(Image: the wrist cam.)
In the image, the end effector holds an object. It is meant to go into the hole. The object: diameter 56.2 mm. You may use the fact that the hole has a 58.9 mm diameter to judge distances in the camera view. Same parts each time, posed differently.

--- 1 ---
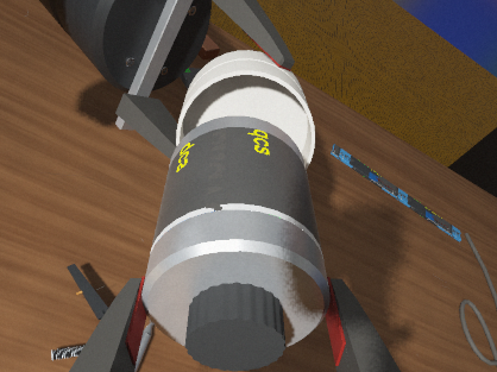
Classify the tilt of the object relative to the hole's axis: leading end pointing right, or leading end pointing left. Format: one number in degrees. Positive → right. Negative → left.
0

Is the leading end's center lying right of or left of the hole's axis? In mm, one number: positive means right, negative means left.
-4

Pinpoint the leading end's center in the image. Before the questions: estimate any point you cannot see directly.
(237, 179)

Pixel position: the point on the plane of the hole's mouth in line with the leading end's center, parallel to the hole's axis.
(237, 155)

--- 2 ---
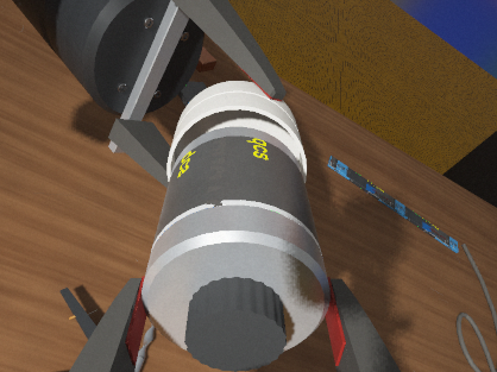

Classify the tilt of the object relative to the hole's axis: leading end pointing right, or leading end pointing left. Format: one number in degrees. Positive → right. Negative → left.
0

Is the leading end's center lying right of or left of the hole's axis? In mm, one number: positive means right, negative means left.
0

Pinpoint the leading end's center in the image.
(236, 190)

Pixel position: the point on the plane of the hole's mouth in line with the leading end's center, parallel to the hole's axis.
(236, 177)

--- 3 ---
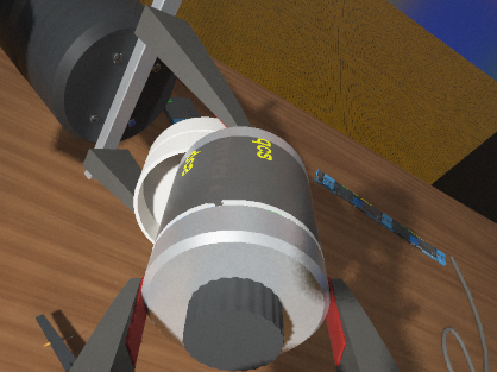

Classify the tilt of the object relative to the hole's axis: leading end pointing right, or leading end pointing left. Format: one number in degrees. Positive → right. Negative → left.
+2

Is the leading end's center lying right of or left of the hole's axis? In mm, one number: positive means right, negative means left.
+16

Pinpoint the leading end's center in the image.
(241, 190)

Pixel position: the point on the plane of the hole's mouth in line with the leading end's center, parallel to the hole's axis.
(241, 189)

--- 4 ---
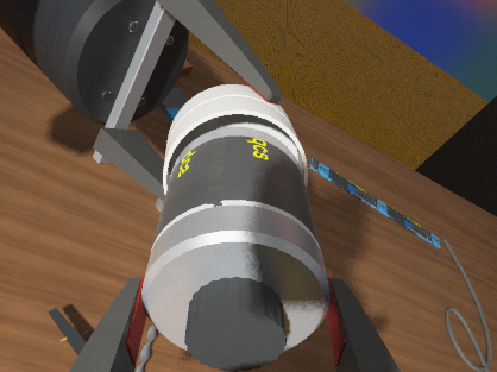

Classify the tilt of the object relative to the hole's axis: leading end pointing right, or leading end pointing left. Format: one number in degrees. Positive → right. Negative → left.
+5

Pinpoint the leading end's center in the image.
(236, 190)

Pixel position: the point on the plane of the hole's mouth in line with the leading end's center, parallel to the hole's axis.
(236, 187)

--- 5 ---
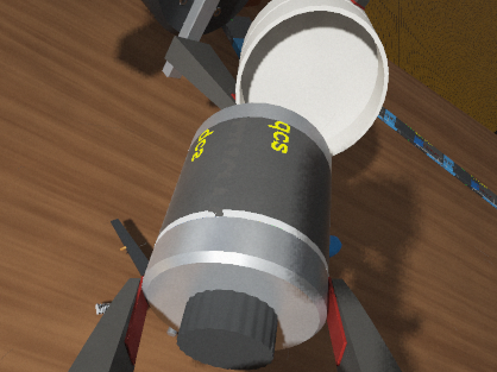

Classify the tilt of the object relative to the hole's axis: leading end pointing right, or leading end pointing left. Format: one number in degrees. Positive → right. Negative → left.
+6

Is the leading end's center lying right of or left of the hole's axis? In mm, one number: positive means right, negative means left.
-21

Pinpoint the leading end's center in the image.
(259, 166)

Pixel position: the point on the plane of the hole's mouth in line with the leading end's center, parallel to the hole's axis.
(261, 130)

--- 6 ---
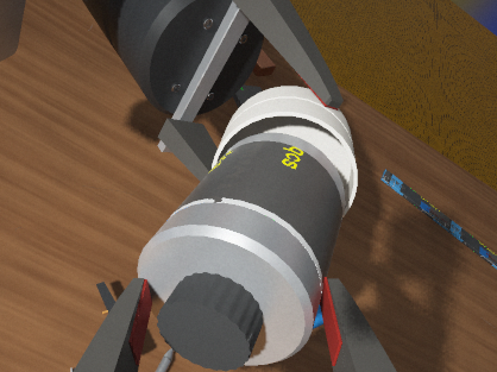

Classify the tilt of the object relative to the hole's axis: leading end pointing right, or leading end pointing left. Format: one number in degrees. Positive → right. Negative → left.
+11

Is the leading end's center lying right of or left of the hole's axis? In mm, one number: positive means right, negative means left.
-1

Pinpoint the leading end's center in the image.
(277, 197)

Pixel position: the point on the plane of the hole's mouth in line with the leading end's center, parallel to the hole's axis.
(278, 191)

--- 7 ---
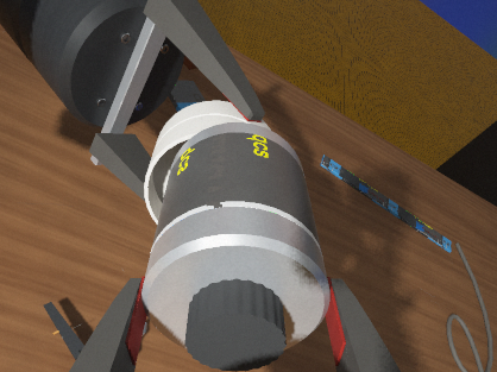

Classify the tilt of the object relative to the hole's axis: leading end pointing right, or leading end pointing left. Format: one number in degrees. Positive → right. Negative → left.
0

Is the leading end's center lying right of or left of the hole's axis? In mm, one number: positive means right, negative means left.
+9

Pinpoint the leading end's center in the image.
(236, 186)

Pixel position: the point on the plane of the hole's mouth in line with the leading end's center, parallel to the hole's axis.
(236, 183)
